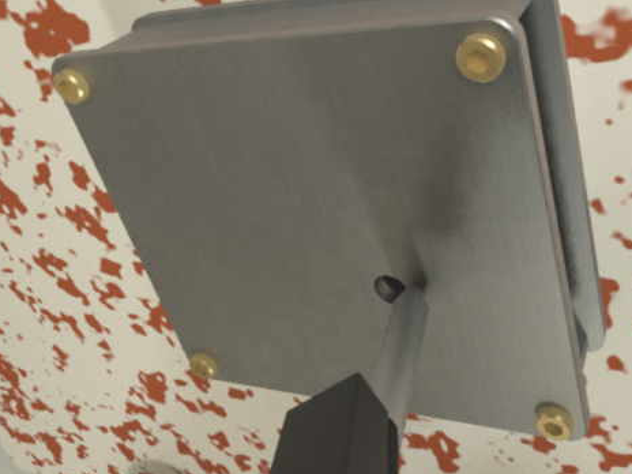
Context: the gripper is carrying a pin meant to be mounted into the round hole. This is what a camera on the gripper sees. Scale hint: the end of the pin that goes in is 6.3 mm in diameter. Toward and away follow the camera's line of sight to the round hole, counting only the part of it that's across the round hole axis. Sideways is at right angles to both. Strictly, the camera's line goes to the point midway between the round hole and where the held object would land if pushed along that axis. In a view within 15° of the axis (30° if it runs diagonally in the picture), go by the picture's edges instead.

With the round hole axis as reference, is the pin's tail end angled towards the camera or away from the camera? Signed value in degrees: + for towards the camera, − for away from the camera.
6

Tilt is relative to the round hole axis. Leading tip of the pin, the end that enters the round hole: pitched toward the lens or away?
Away

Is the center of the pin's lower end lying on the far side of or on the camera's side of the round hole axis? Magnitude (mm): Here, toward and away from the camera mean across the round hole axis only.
Camera's side, 3.1 mm

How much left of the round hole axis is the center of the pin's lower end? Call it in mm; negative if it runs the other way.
-3.8

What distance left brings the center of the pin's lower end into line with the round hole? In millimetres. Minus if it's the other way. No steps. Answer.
3.8

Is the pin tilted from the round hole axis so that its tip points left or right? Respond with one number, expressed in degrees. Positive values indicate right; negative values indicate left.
-11

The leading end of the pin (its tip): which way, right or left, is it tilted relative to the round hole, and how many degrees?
Left, 11°

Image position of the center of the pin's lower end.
[414, 293]

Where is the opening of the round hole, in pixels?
[391, 290]

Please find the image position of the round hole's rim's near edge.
[397, 279]

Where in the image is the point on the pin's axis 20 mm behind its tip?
[391, 387]

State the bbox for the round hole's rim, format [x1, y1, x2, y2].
[374, 275, 408, 305]

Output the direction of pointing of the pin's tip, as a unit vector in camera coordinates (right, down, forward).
[0.16, -0.46, 0.88]

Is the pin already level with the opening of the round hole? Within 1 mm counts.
Yes

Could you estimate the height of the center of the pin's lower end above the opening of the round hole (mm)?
0.5 mm

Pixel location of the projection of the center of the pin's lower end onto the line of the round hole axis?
[390, 292]

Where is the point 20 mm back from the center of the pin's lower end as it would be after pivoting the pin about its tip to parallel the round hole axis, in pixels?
[365, 383]

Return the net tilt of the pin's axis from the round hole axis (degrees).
12 degrees
